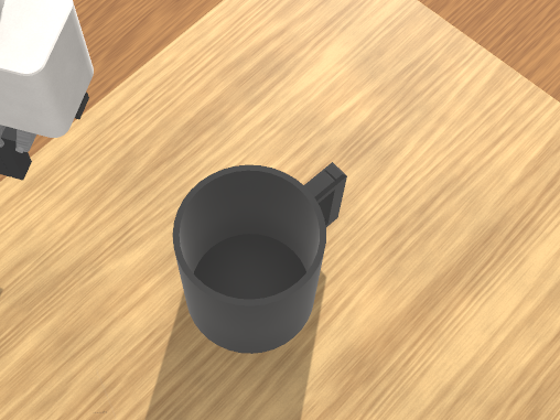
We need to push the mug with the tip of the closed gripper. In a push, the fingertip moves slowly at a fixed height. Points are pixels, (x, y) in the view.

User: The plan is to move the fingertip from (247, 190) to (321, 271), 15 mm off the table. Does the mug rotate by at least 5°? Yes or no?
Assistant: Yes
